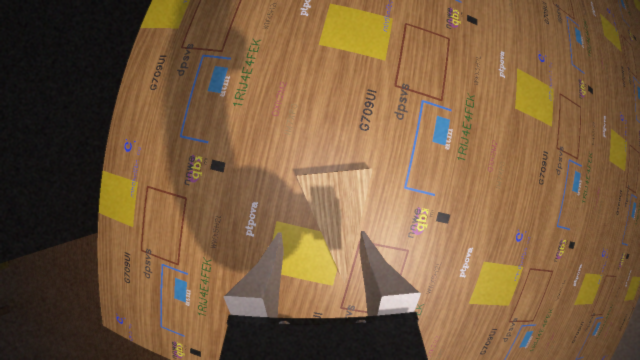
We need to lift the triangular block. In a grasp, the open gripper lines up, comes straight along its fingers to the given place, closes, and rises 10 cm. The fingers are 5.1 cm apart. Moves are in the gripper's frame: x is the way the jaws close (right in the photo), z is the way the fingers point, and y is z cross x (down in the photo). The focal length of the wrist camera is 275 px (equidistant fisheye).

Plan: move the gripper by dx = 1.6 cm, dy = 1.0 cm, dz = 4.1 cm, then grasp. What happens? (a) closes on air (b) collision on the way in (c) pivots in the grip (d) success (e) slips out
e

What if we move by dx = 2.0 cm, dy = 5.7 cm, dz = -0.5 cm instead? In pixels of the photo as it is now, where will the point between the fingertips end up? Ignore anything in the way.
(348, 299)
